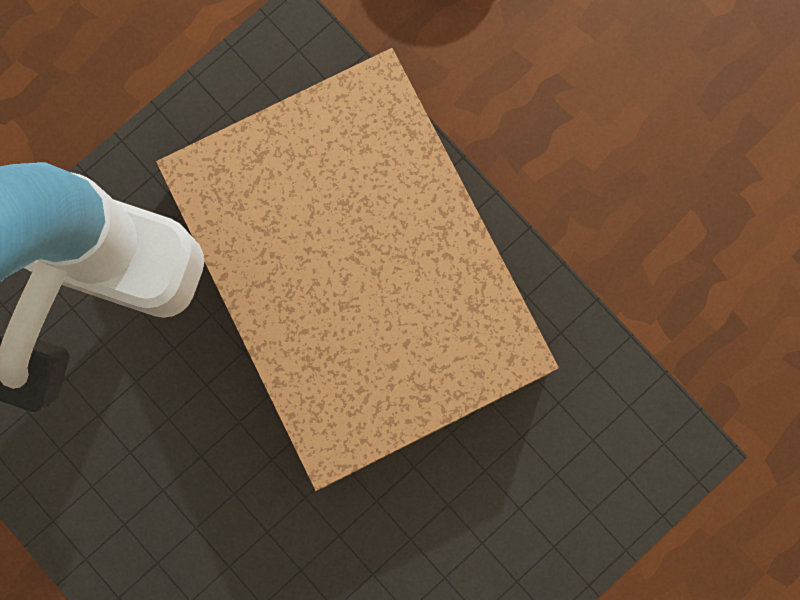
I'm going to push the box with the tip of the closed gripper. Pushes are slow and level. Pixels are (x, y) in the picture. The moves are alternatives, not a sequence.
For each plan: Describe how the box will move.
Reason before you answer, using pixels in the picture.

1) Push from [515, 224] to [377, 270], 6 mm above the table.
Center of mass: [356, 270]
The line of the push goes through the center of mass.
That leaves almost no lever to turn it.
Answer: It slides along with almost no turn.

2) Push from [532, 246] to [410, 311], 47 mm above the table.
Center of mass: [356, 270]
Looking along the push, its line passes 39 mm left of the center of mass.
Pushing on the left turns it clockwise.
Answer: It slides, and turns clockwise by about 20° (seen from above).
